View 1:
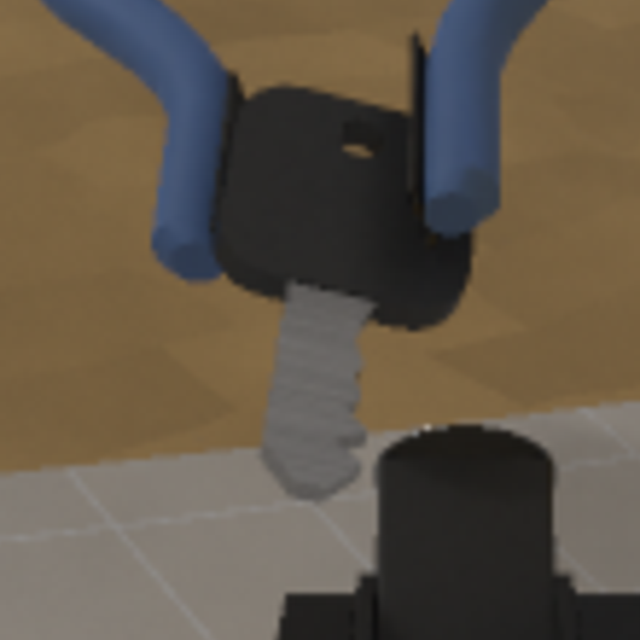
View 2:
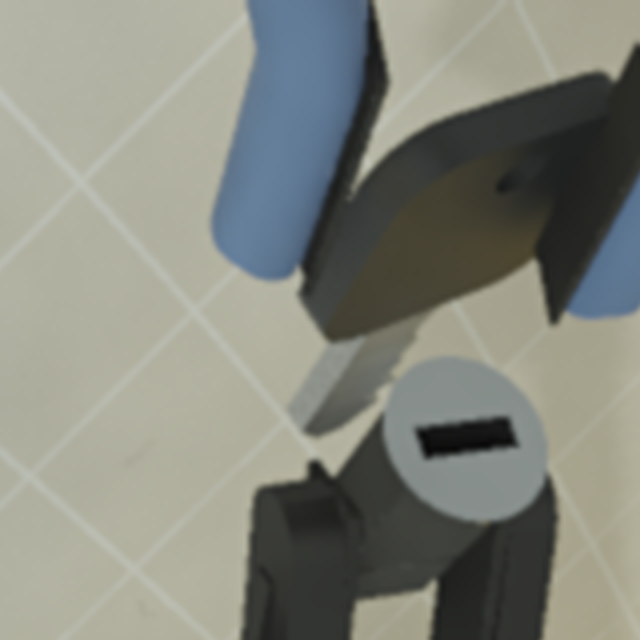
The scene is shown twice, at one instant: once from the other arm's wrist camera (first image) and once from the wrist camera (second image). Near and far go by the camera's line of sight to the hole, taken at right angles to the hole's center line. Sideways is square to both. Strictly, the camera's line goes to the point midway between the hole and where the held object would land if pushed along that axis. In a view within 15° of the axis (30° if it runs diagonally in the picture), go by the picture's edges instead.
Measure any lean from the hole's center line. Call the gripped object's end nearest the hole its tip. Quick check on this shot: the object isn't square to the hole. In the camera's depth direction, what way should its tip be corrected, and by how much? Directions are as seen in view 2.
Away from the camera, 5°
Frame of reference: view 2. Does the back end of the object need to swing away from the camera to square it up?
No
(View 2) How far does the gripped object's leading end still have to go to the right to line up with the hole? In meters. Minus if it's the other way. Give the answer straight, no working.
+0.0095
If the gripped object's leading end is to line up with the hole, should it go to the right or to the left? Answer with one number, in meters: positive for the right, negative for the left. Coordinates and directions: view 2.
+0.0095
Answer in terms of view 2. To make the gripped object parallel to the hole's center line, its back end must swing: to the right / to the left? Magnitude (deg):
0 degrees
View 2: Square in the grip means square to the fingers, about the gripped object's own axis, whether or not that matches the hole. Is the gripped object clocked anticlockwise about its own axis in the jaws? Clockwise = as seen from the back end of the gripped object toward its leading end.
Yes
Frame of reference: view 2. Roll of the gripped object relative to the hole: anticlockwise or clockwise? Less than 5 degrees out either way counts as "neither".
Anticlockwise
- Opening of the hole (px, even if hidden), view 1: [465, 477]
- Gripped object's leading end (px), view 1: [308, 492]
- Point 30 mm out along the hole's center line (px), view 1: [465, 169]
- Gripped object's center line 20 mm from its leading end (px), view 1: [336, 292]
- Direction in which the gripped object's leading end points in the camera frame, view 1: [-0.07, 0.69, -0.72]
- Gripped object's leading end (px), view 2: [321, 422]
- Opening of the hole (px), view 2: [466, 437]
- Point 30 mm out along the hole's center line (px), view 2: [621, 255]
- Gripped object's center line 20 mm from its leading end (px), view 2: [415, 286]
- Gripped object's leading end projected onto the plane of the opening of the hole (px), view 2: [320, 424]
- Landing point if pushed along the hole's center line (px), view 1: [307, 496]
